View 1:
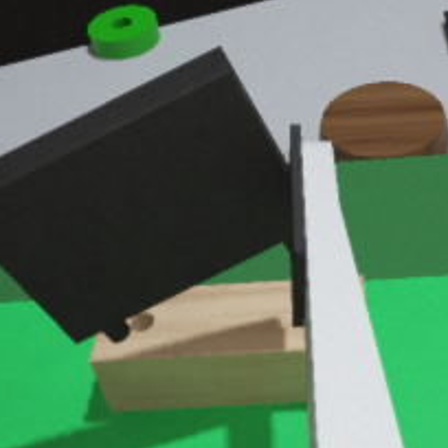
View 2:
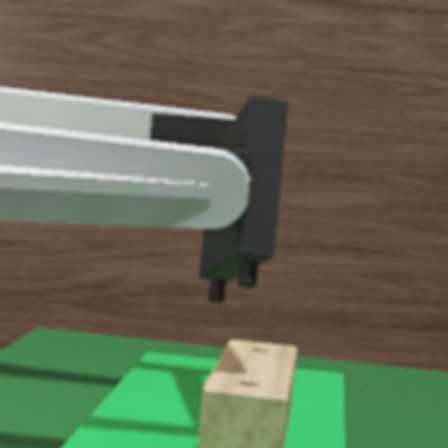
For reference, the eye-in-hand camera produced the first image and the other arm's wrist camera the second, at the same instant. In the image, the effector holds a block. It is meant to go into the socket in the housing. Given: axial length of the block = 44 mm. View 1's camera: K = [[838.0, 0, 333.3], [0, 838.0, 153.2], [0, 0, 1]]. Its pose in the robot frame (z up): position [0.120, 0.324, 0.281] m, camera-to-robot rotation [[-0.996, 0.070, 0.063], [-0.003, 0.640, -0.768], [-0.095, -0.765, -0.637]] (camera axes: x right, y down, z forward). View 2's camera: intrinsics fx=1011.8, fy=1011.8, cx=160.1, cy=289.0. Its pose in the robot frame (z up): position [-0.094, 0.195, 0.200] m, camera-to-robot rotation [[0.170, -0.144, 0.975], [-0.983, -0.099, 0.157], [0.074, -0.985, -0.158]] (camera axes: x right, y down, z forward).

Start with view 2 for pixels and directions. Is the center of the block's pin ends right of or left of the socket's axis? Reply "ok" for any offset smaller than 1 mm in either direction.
Left
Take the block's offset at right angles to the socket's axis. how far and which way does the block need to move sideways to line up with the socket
8 mm right
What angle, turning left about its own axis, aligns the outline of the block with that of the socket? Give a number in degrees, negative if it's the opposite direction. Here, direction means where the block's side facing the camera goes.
+16
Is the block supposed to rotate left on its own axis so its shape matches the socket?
Yes
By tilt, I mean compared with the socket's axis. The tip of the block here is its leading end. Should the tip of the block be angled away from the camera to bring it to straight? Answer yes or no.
yes
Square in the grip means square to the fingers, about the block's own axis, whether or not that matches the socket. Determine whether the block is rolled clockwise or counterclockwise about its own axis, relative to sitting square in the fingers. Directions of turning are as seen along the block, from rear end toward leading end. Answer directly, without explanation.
Counterclockwise
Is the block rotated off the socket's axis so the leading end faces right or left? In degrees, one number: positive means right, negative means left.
0
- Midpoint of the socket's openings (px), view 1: [230, 316]
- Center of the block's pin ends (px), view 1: [210, 291]
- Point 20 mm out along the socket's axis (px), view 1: [212, 251]
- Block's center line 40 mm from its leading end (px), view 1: [99, 143]
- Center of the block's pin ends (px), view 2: [230, 295]
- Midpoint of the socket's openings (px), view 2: [255, 365]
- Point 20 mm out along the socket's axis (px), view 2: [262, 287]
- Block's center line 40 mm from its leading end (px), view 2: [245, 140]
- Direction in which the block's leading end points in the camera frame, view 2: [-0.10, 0.99, -0.12]
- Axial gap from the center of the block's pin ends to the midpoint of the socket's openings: 17 mm
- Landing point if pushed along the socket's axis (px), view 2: [224, 361]
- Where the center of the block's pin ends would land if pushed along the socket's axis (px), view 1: [226, 346]
